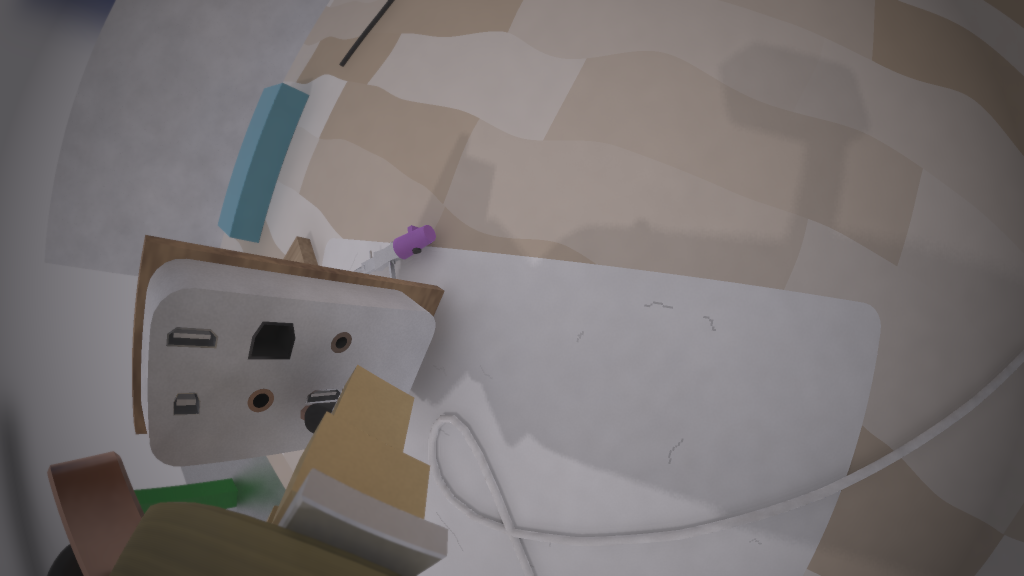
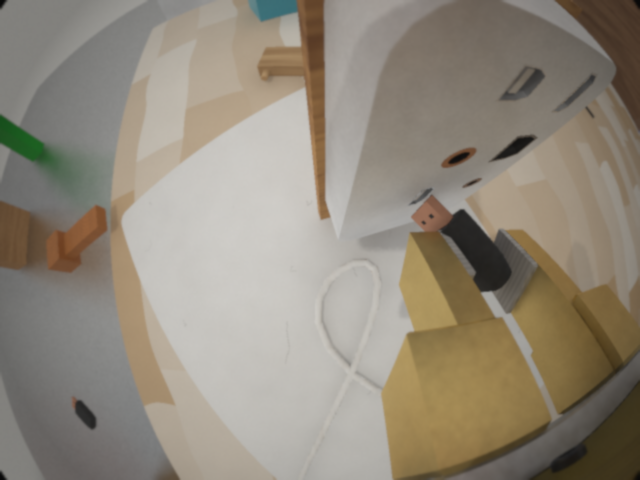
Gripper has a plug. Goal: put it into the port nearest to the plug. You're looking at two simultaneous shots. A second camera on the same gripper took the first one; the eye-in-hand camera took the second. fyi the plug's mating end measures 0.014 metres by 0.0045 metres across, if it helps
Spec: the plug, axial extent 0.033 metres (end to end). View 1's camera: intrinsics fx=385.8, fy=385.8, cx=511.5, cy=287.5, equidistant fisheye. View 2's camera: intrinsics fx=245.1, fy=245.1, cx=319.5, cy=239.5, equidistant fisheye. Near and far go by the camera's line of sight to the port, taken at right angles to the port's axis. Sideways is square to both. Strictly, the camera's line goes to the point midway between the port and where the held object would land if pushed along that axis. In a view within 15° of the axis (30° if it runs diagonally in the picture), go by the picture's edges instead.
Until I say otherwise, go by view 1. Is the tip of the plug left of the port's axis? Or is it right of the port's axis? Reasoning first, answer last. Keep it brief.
Leading end at [317, 410], port at [324, 395]
Gap along the axis ≈ 3.7 mm
Pushed straight in, it lands at [312, 404]
Its miss has a component of 15.0 px left
Scale that way ≈ 2.63 px/mm
Offset = 15.0 / 2.63 = 5.7 mm
=> Left
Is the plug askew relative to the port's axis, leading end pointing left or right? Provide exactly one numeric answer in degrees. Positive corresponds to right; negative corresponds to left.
-16
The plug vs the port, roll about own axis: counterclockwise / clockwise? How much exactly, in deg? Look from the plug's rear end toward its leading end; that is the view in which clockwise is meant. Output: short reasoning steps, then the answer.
Across its leading end, its midline runs from [317, 404] to [317, 416]
Matched to the port, that would run from [317, 404] to [317, 416]
So it's rolled about 0°
=> 0°
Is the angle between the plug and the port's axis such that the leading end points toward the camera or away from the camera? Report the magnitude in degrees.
Away, 22°
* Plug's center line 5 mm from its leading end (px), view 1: [324, 413]
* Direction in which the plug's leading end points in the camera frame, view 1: [-0.84, 0.02, 0.54]
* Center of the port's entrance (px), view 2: [421, 196]
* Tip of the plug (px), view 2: [421, 204]
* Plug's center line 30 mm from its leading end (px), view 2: [485, 274]
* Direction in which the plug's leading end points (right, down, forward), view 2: [-0.68, -0.70, 0.19]
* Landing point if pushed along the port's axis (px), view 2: [417, 193]
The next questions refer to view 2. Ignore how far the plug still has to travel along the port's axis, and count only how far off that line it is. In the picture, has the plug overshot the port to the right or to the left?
It has overshot to the left.
